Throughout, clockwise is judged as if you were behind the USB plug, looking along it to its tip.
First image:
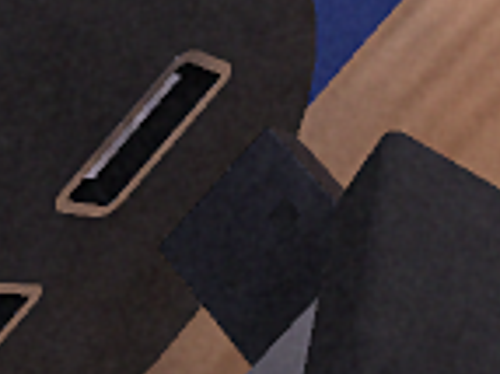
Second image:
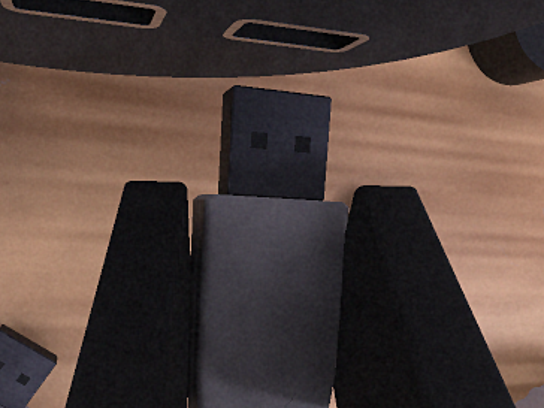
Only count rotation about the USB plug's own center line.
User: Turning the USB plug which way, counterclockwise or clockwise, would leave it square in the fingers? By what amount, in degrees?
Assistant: 15 degrees counterclockwise
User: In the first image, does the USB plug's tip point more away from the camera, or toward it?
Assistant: Away
